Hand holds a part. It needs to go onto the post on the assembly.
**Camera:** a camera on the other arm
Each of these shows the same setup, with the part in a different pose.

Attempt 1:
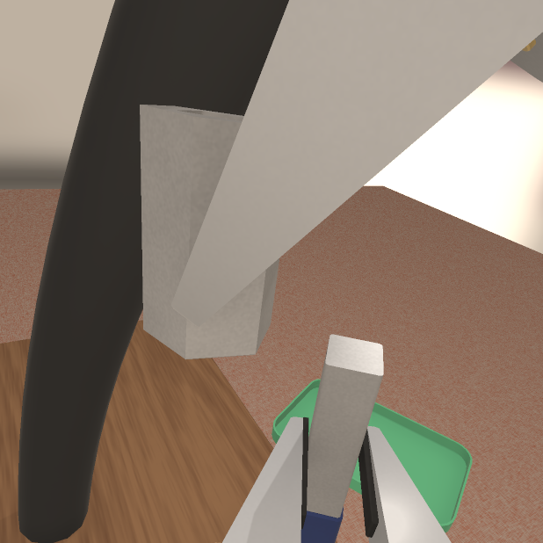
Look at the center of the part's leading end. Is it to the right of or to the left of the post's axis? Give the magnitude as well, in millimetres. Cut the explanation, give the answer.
Left, 33.1 mm
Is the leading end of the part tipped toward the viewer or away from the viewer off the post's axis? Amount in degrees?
Toward, 4 degrees
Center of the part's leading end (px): (210, 327)
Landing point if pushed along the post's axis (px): (210, 331)
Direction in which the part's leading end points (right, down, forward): [-0.14, 0.88, 0.45]

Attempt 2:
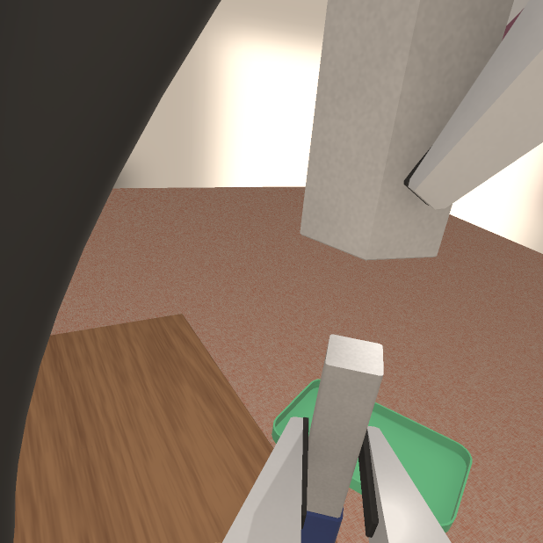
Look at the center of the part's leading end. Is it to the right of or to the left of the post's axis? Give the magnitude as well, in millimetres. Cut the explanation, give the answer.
Left, 3.3 mm
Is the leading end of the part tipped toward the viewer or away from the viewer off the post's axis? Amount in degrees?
Away, 1 degree
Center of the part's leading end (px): (368, 233)
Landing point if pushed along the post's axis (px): (340, 350)
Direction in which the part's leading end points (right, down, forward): [-0.11, 0.85, 0.51]

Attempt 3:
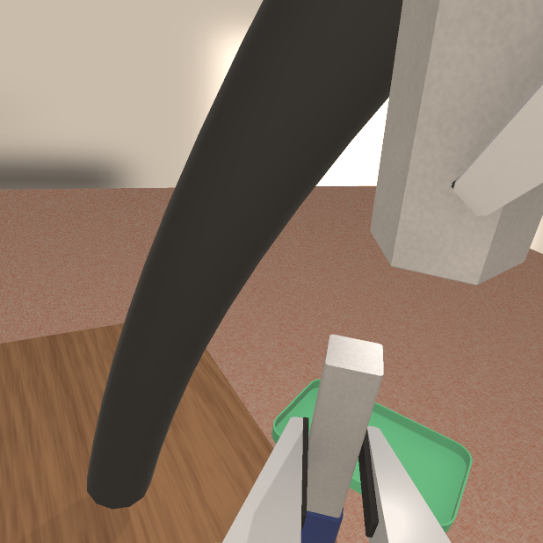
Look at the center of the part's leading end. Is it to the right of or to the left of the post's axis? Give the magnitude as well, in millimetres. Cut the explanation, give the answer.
Right, 10.8 mm
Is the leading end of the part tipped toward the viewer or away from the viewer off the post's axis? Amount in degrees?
Away, 7 degrees
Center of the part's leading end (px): (442, 246)
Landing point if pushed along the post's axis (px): (403, 365)
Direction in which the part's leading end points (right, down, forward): [-0.03, 0.81, 0.59]
